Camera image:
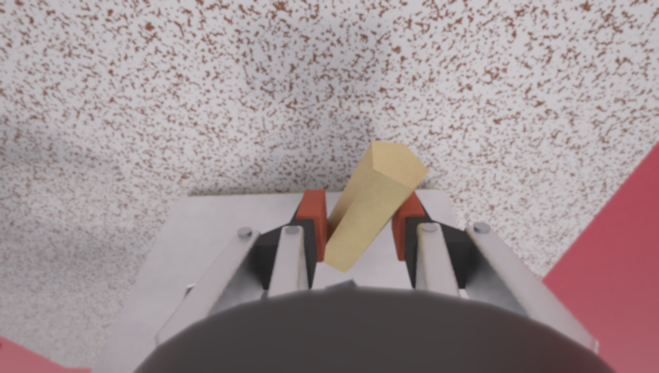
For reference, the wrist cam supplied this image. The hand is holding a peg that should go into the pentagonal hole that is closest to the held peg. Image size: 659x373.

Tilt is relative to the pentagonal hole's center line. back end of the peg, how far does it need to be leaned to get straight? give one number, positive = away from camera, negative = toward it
+5°
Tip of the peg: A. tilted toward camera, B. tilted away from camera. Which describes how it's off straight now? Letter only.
B
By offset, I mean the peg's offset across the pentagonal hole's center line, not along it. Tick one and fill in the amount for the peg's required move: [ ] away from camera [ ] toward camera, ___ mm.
Toward camera, 3.1 mm
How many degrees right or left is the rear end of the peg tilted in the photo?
23° right.
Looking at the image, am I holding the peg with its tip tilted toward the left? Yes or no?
Yes
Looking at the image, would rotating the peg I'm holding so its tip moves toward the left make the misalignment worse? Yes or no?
Yes
